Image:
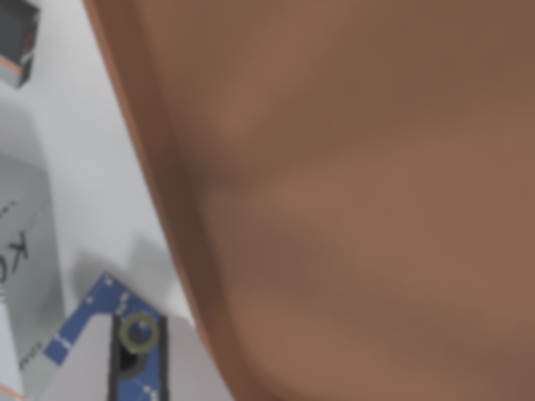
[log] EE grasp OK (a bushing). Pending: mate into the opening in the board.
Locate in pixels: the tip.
(139, 328)
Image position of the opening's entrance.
(121, 354)
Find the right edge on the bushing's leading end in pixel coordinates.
(157, 328)
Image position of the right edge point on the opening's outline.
(138, 354)
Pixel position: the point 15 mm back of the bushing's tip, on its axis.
(139, 331)
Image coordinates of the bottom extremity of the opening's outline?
(122, 371)
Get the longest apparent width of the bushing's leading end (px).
35
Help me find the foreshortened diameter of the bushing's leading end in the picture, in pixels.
34
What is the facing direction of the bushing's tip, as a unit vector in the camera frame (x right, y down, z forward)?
[-0.01, -0.04, 1.00]
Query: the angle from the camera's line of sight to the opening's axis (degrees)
5
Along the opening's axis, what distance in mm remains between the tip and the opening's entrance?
Hard to tell when looking along the axis: roughly 0 to 18 mm. A look from the side would settle it.
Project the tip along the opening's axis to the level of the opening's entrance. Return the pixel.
(139, 325)
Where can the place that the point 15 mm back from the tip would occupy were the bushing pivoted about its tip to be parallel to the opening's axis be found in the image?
(139, 332)
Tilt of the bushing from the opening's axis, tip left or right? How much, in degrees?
0 degrees
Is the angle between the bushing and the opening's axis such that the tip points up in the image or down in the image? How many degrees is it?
1 degree down
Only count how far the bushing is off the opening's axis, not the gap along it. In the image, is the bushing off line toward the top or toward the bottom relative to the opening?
Toward the top
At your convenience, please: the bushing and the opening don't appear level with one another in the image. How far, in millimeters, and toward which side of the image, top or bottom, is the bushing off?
Toward the top, 7 mm
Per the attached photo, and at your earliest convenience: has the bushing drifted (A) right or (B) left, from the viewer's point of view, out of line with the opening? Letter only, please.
A
